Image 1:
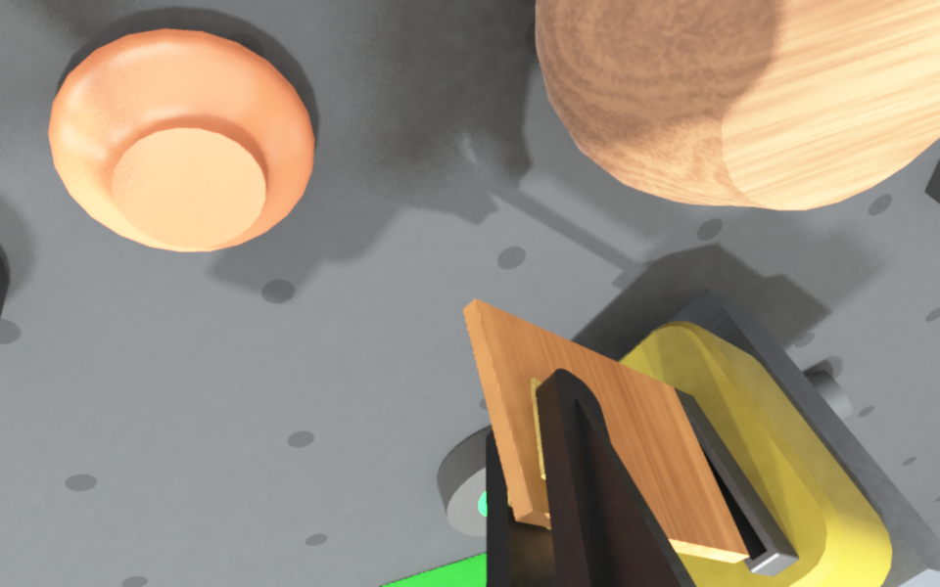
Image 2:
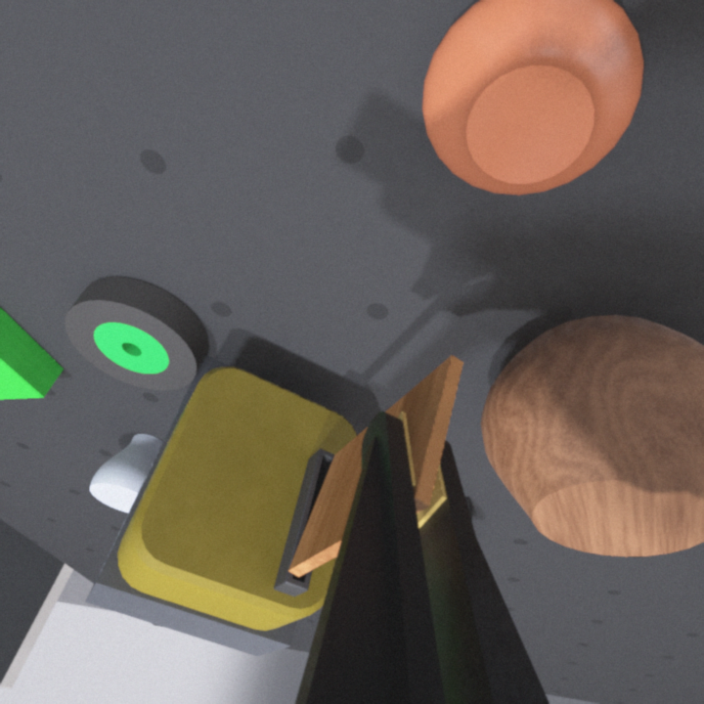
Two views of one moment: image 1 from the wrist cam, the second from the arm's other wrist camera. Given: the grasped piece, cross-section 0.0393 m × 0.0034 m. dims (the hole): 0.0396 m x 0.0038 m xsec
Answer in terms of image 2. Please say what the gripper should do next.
Roll the grasped piece 8 deg counterclockwise, as seen from its rear end. Then guide it straight in.
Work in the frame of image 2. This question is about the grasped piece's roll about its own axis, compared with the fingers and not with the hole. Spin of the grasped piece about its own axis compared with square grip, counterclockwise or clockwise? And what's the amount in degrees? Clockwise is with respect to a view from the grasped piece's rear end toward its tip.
clockwise, 8 deg
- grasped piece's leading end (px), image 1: (702, 468)
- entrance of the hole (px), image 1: (707, 471)
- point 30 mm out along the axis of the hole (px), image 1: (625, 443)
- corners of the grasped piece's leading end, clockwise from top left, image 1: (661, 394), (673, 387), (749, 556), (735, 563)
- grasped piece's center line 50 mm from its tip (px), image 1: (548, 416)
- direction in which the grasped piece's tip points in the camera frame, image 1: [0.72, 0.32, 0.61]
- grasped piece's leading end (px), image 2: (318, 510)
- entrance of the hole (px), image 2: (314, 513)
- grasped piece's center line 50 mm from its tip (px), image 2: (408, 446)
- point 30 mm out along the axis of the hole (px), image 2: (362, 479)
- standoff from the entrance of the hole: 2.2 mm
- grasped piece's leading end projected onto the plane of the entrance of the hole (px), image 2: (315, 513)
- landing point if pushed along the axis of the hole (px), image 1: (707, 470)
